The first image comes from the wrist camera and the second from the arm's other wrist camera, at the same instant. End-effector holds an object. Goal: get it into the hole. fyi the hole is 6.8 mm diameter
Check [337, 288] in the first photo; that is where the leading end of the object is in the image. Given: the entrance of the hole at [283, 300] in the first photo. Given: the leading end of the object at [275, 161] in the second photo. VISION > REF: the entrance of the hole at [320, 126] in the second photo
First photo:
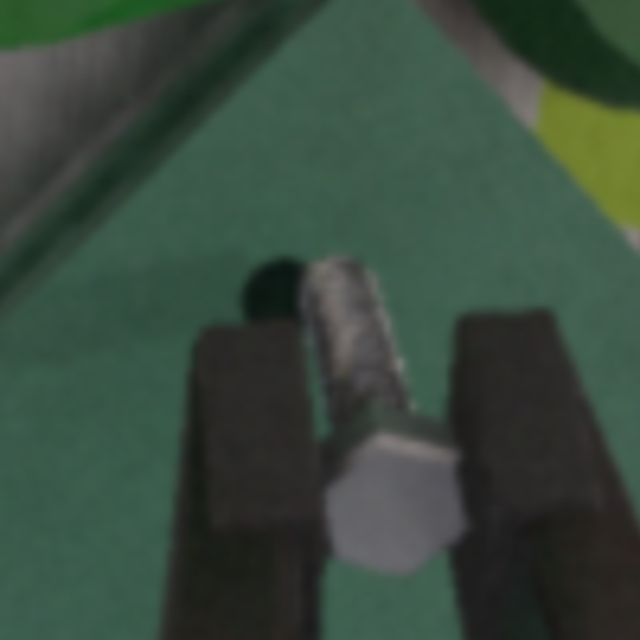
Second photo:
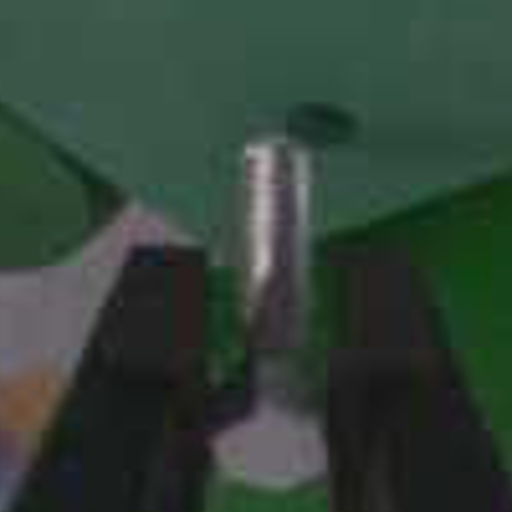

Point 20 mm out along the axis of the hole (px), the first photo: [335, 353]
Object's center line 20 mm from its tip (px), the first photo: [369, 411]
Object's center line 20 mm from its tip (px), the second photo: [272, 325]
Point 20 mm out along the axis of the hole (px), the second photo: [295, 319]
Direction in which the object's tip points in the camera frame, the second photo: [0.01, -0.66, 0.75]
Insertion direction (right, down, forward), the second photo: [0.11, -0.82, 0.57]
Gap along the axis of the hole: 3.4 mm
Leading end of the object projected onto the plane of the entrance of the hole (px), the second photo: [280, 130]
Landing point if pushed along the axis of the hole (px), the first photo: [328, 280]

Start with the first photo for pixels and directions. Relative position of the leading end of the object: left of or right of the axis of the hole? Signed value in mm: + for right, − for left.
3.6

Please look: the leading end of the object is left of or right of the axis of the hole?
Right

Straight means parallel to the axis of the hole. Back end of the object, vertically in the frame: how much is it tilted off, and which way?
14.1°, down

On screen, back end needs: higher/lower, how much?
Higher, 14.1°

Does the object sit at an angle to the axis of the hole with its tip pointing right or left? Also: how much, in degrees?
Right, 5.1°

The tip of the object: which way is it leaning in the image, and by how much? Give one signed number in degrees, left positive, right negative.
-5.1°

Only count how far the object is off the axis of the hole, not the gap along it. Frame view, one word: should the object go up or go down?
down

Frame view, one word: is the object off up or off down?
up

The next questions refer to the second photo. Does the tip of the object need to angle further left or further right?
Further right

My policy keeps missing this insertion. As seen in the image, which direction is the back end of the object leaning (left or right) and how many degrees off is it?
Right, 4.9 degrees
